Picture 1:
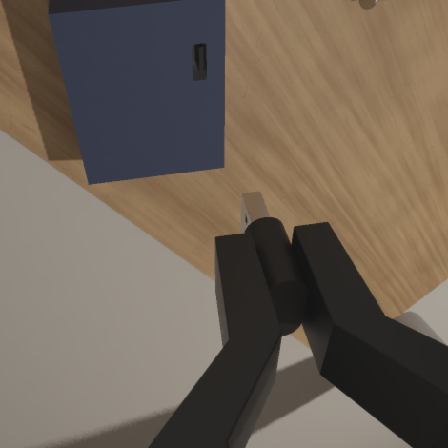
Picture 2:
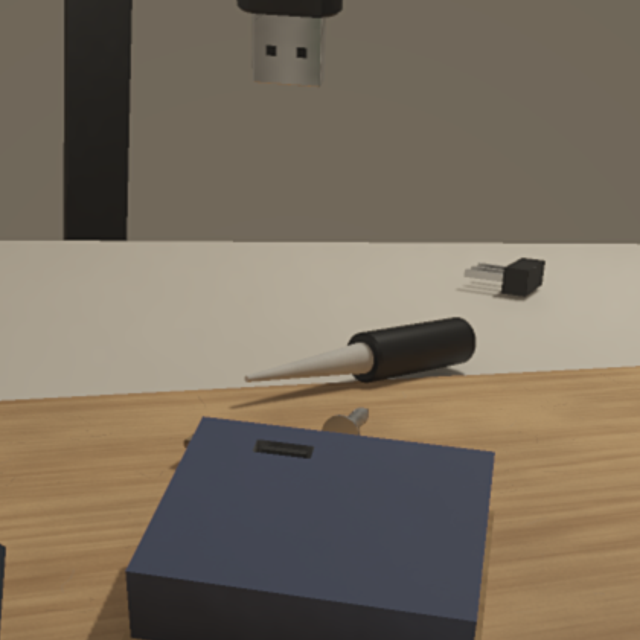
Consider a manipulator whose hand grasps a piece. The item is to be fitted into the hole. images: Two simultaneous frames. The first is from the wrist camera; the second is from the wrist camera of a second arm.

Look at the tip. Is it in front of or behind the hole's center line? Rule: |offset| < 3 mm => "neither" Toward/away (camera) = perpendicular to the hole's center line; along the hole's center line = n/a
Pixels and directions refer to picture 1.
neither
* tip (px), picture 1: (249, 211)
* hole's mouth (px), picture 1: (199, 62)
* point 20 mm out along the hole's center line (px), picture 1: (209, 92)
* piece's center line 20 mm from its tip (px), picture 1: (270, 272)
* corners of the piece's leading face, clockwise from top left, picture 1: (241, 192), (260, 190), (257, 228), (239, 231)
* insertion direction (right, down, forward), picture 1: [-0.14, -0.74, 0.65]
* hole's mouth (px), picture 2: (283, 449)
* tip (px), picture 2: (288, 81)
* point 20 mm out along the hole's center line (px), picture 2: (284, 366)
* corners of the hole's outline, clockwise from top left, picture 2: (257, 439), (314, 446), (310, 459), (251, 451)
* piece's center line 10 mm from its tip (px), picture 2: (289, 22)
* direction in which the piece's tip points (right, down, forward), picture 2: [-0.02, 0.83, 0.55]
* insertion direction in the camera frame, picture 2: [-0.02, 0.83, 0.55]
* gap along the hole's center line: 77.0 mm
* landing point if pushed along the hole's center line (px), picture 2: (283, 449)
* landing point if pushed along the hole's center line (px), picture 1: (199, 62)
